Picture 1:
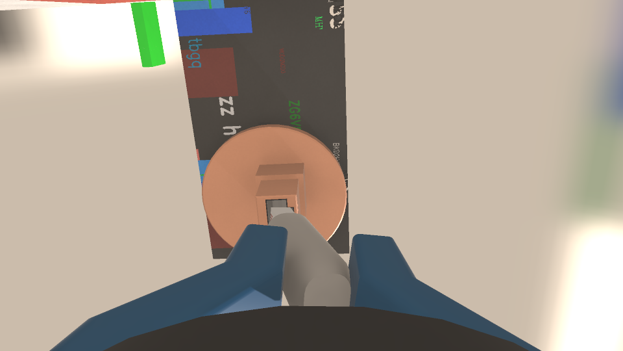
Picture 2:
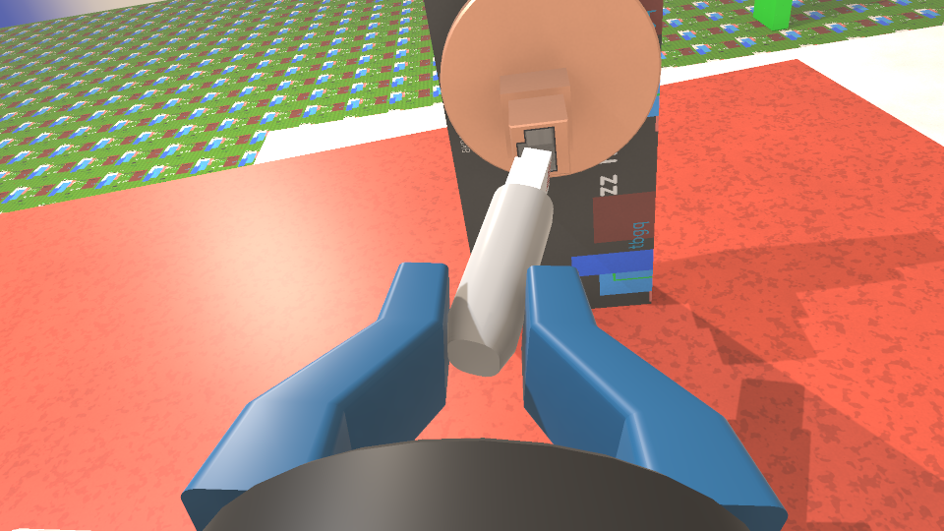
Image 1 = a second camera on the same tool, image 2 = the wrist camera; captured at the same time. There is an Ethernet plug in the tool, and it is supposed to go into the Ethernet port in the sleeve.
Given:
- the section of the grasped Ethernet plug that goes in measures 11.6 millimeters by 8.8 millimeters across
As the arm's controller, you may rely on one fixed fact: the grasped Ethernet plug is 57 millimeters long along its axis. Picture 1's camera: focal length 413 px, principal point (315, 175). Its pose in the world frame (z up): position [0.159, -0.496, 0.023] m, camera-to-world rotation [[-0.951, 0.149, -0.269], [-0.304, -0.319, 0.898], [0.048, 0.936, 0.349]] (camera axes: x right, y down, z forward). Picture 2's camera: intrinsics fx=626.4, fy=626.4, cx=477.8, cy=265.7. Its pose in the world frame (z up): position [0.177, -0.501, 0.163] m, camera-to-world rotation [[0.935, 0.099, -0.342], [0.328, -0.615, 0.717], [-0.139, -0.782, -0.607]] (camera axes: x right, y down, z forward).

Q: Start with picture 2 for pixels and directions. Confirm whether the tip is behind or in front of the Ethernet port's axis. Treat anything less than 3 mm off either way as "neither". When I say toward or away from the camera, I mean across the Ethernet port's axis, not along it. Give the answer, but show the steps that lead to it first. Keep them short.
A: Picture 2: tip at (537, 167), Ethernet port at (540, 151)
Picture 1: tip at (279, 223), Ethernet port at (277, 215)
Let g be the gap along the axis, d the offset away from picture 2's camera, and s the offset to the right in picture 2
s ≈ -1.3 mm
In picture 2 it looks 3.9 mm out along the axis: 0.47 g + 0.88 d + 0.01 s = 3.9
In picture 1 it looks 2.7 mm out along the axis: 0.44 g - 0.86 d + 0.23 s = 2.7
Solving: g = 7.6 mm, d = 0.4 mm
Answer: neither
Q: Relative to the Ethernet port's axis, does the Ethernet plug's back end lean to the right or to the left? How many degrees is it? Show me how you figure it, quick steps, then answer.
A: Tip at (537, 167)
50 mm back along its center line: (483, 330)
If it were straight, that would be at (549, 302)
The difference has a component of 71.5 px to the left
At about 5.29 px/mm, that's 71.5 / 5.29 = 13.5 mm
Its back end leans asin(13.5 / 50) = 16° that way, so its tip points to the right
Answer: left, 16°
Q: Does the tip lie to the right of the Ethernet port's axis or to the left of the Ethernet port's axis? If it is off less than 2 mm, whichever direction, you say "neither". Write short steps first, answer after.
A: Tip at (537, 167), Ethernet port at (540, 151)
Gap along the axis ≈ 7.5 mm
Pushed straight in, it lands at (535, 153)
Its miss has a component of 5.3 px to the left
Scale that way ≈ 3.96 px/mm
Offset = 5.3 / 3.96 = 1.3 mm
Answer: neither
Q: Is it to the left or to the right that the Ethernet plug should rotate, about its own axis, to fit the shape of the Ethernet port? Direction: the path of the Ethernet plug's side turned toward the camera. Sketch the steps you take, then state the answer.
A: Across its tip, its midline runs from (519, 164) to (554, 170)
Matched to the Ethernet port, that would run from (519, 166) to (554, 168)
So it's rolled about 9° to the right
Answer: left
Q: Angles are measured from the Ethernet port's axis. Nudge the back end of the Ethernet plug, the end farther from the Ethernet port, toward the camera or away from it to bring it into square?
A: Toward the camera
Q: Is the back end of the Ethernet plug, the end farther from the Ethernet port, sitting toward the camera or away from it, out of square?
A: Away from it
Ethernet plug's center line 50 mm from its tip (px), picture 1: (318, 286)
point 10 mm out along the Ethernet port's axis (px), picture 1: (275, 228)
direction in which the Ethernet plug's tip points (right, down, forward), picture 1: [-0.26, -0.17, 0.95]
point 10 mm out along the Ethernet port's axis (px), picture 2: (543, 170)
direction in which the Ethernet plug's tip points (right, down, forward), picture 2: [0.27, -0.73, 0.62]
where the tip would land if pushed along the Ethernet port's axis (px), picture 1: (281, 214)
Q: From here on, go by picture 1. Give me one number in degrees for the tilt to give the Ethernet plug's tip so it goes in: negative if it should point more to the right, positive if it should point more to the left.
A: -13°
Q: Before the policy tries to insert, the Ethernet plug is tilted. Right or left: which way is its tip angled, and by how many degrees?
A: Left, 13 degrees
